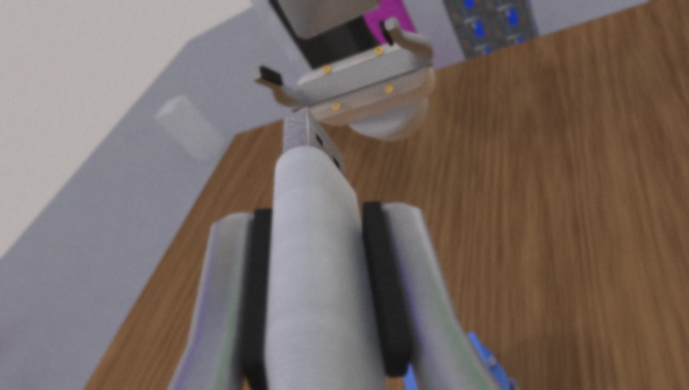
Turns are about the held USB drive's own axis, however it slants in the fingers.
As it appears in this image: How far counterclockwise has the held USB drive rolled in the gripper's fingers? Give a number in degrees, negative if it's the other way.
+29.3
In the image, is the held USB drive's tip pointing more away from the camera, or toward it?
away
